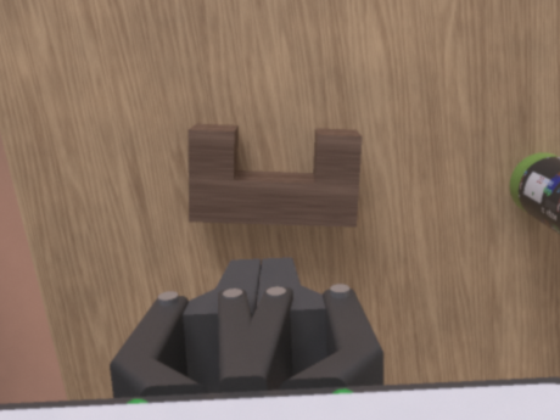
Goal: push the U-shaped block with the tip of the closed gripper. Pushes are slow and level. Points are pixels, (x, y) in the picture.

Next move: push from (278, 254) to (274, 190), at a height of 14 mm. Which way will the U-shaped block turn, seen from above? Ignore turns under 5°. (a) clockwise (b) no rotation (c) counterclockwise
b
